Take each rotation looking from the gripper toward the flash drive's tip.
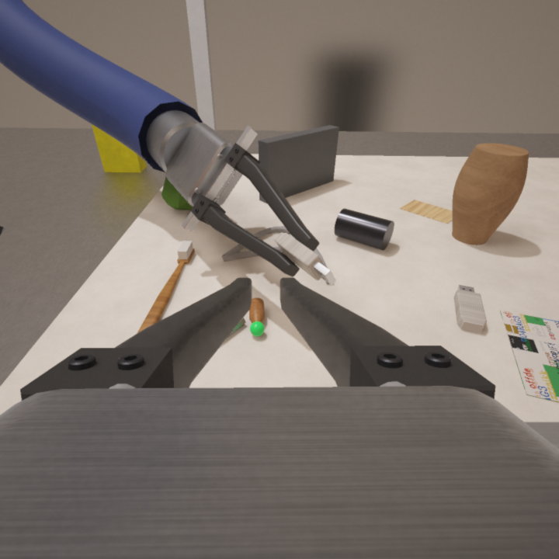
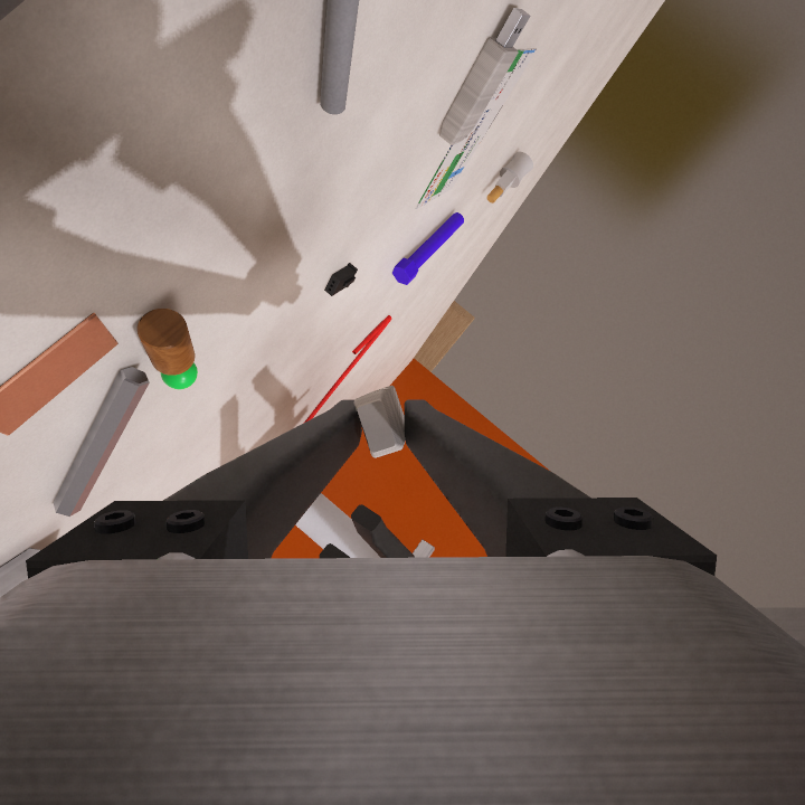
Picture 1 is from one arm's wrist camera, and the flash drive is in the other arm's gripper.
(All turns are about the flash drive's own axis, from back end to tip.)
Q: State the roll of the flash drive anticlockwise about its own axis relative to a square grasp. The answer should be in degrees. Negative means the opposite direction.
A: 18
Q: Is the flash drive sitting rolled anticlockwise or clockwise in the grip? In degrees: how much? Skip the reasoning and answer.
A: 18 degrees anticlockwise
